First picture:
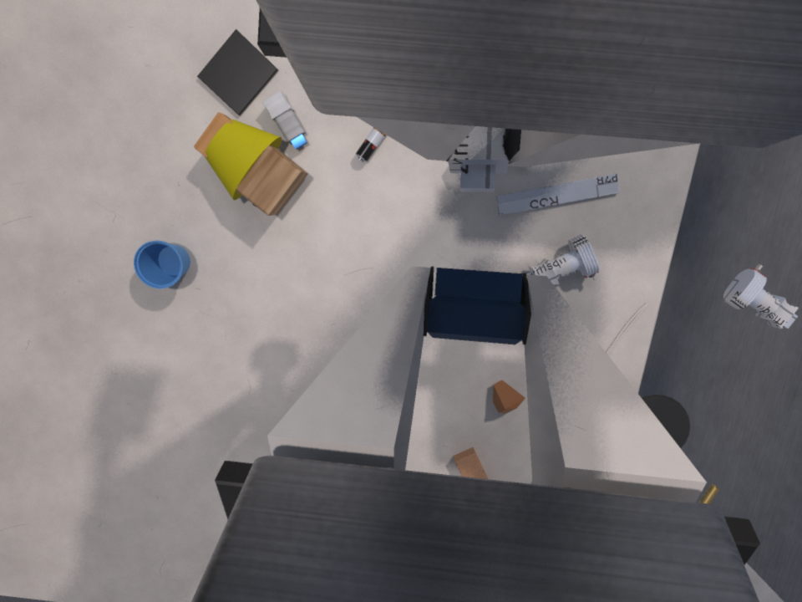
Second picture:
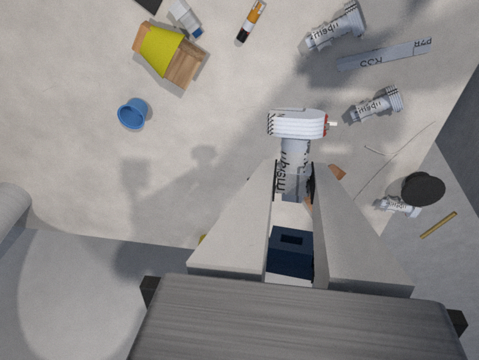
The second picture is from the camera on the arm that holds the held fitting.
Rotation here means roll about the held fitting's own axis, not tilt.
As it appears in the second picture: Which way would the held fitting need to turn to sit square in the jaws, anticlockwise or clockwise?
Anticlockwise

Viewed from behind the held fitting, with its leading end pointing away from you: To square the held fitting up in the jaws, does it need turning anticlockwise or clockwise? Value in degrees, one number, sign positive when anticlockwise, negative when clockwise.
9

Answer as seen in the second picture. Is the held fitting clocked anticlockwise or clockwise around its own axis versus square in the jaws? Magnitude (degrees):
9° clockwise
